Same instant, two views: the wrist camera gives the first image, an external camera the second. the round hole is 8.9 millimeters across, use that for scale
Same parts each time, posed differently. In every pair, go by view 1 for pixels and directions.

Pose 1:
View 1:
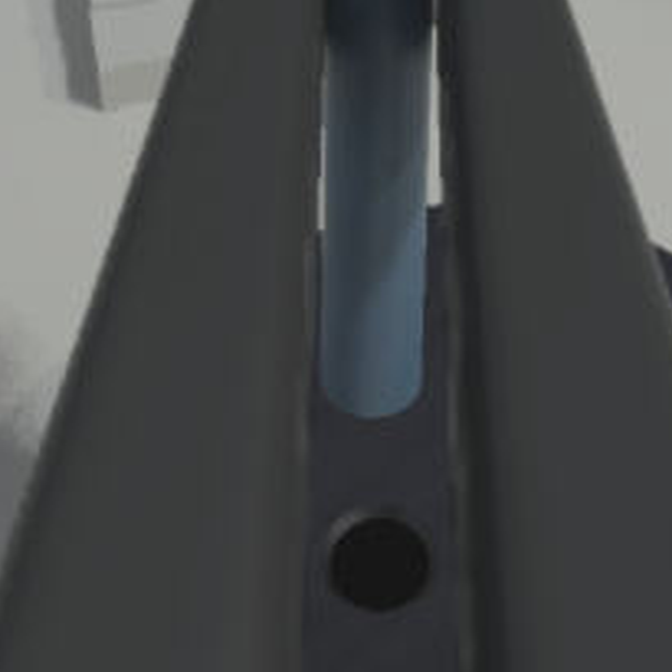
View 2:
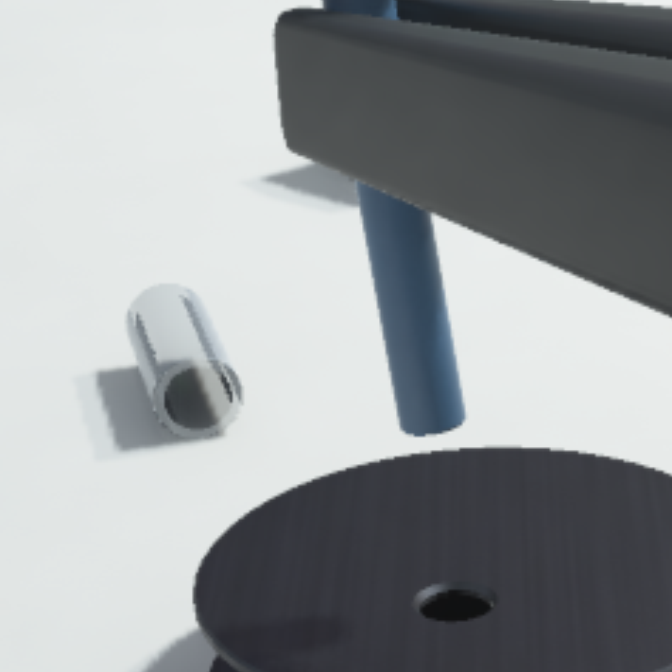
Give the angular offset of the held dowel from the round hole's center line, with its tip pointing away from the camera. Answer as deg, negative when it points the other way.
-10

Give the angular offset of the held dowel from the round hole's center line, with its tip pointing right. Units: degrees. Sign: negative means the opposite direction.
-1

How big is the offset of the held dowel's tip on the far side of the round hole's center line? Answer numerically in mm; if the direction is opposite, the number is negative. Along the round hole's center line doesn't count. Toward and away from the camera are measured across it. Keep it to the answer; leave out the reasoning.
1.2

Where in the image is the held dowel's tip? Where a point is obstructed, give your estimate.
[370, 385]

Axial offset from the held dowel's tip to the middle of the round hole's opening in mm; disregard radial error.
23.4 mm

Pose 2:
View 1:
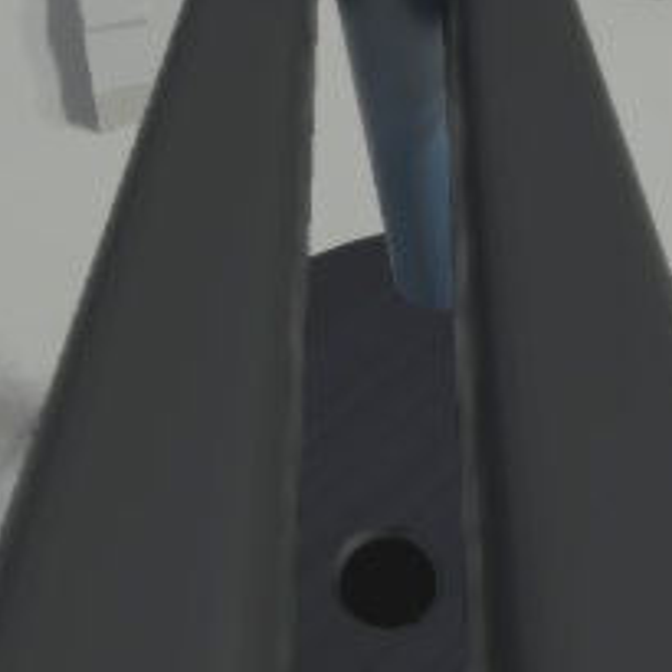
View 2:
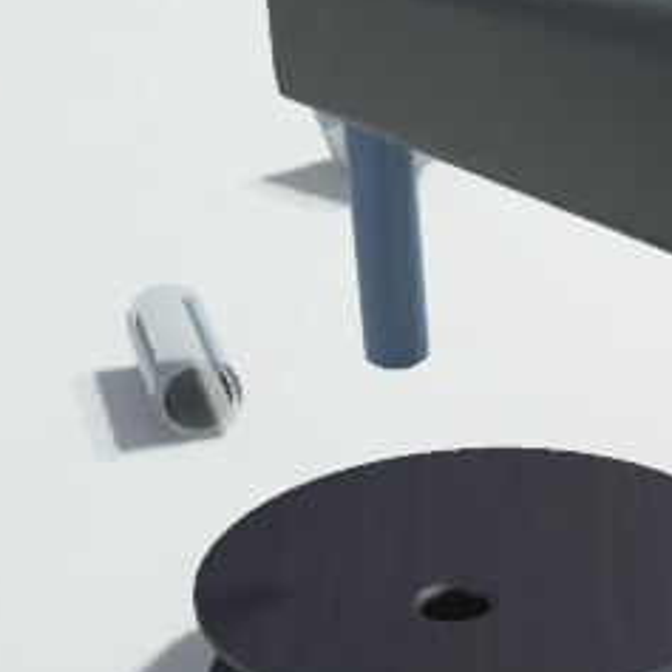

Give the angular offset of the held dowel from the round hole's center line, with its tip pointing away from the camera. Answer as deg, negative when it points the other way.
7

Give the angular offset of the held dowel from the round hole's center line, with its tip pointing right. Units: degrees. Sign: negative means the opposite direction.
7

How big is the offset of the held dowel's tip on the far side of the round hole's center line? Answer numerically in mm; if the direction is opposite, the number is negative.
12.6

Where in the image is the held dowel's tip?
[439, 272]

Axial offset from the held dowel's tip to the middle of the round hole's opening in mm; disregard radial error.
28.0 mm

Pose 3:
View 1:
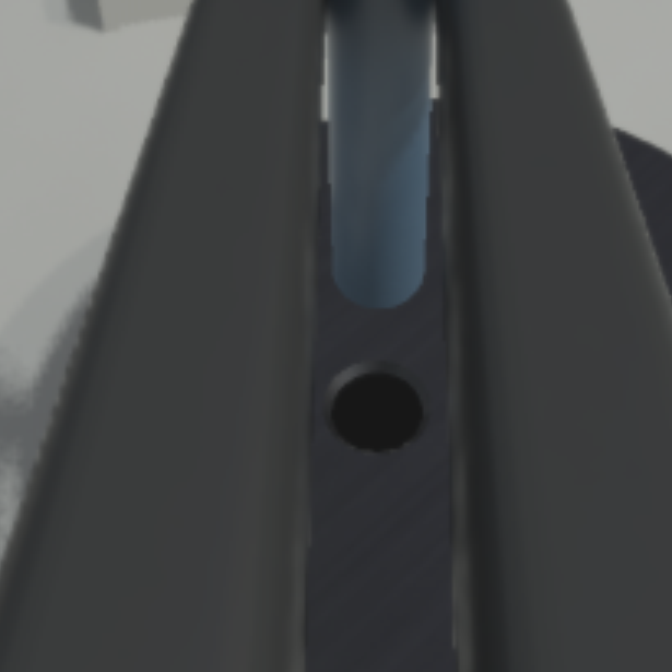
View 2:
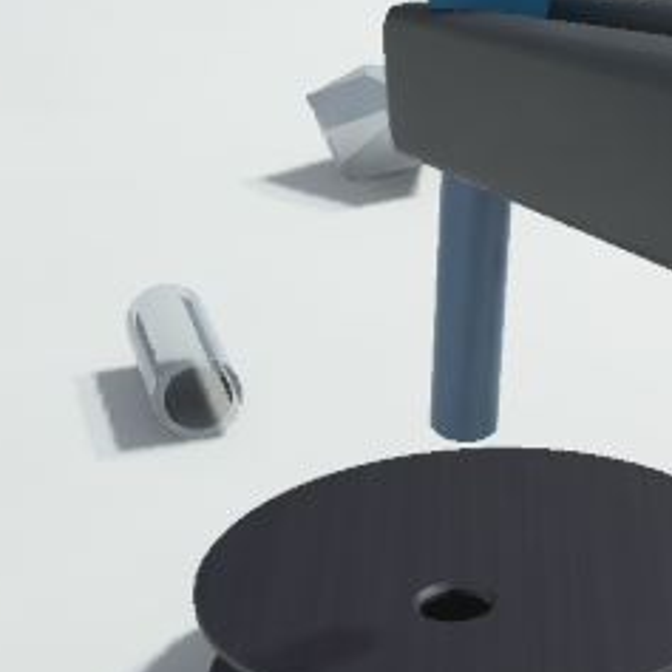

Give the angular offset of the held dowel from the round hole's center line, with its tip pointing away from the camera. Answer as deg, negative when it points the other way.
8

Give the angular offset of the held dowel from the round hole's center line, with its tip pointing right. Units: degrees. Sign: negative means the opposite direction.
0

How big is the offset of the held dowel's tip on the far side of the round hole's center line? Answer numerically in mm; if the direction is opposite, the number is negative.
-3.0

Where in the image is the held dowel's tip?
[378, 270]

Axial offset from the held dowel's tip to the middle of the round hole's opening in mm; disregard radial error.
24.1 mm
